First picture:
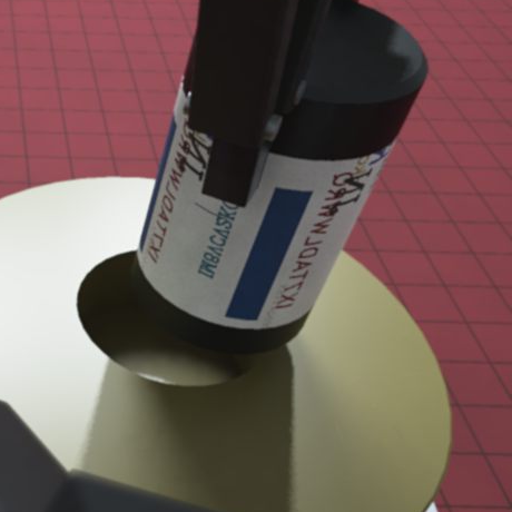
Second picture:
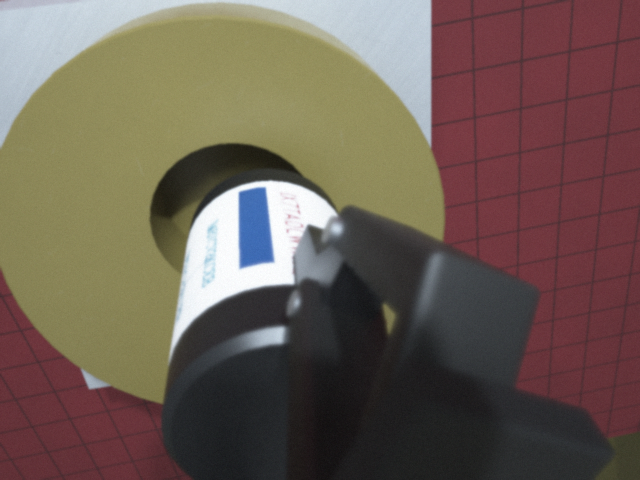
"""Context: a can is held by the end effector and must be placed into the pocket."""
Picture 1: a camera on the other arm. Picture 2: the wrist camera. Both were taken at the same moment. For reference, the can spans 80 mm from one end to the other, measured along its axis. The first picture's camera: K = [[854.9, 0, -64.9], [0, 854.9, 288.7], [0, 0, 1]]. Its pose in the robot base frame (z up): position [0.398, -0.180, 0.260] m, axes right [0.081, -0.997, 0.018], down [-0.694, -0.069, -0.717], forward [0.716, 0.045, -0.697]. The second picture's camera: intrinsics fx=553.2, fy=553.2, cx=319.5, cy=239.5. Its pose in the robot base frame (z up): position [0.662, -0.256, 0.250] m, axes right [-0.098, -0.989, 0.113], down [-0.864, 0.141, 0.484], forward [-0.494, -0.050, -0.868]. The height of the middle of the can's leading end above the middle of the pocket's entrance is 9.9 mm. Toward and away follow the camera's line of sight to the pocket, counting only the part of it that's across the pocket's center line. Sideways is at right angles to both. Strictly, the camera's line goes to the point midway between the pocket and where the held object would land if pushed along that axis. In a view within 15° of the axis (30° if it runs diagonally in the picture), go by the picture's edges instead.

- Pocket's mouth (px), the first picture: (171, 311)
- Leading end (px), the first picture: (215, 293)
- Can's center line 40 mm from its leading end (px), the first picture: (258, 180)
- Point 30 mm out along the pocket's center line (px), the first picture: (195, 233)
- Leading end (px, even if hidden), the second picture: (266, 236)
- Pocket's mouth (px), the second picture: (235, 222)
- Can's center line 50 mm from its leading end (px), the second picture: (276, 335)
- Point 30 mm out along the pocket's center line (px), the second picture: (233, 270)
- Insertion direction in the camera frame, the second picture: [-0.11, -0.48, 0.87]
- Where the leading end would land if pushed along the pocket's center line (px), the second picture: (266, 222)
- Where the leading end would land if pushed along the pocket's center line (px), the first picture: (207, 318)

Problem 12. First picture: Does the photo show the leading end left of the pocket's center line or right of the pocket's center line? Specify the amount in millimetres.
Right, 10.0 mm

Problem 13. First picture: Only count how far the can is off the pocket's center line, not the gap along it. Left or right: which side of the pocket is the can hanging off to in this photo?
right

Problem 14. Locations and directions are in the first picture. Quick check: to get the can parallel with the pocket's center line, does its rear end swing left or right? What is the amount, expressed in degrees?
Left, 1°

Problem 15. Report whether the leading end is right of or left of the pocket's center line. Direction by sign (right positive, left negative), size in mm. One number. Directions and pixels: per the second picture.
10.2

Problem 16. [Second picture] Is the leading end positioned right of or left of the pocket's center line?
Right

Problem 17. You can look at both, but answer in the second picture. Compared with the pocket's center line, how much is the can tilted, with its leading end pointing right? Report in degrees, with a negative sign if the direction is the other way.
-1
